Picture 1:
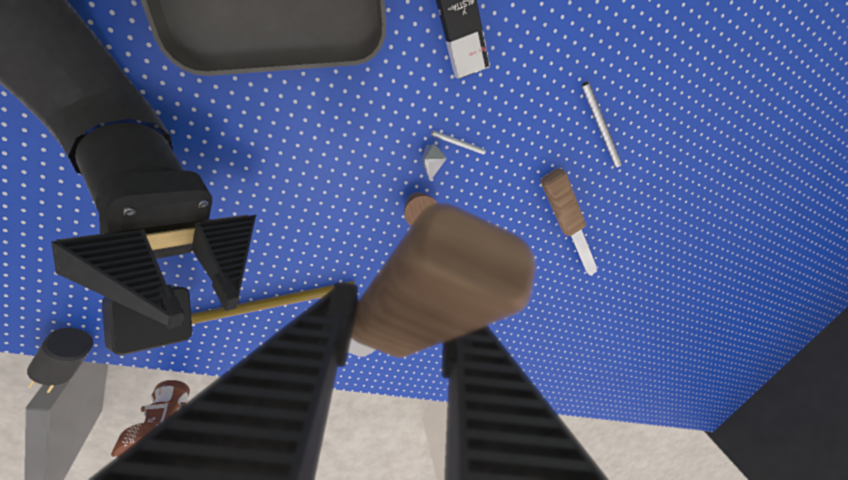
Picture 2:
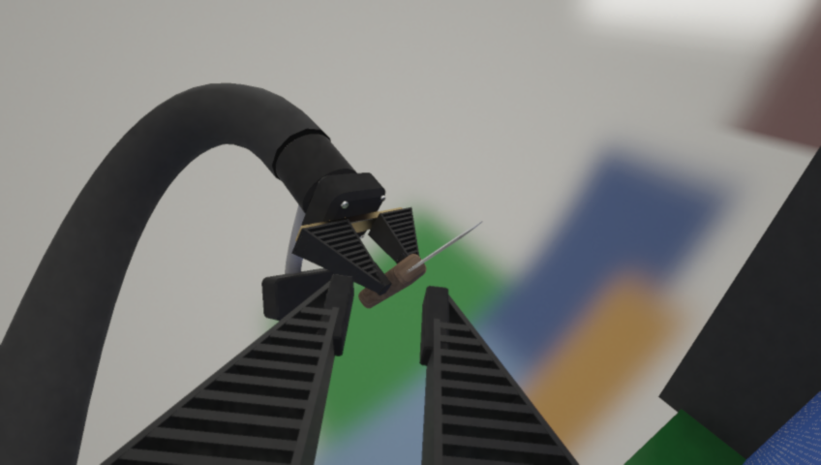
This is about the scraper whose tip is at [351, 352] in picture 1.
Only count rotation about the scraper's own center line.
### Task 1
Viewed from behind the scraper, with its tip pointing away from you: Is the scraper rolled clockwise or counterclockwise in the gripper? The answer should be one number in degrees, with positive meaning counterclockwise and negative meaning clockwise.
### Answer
-12.2
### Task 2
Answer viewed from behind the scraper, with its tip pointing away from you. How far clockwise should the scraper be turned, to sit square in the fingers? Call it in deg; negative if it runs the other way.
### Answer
-12.2
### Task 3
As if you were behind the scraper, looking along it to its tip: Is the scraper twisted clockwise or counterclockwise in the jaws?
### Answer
Clockwise
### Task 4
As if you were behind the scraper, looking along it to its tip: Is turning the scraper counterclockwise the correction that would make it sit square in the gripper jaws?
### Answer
Yes
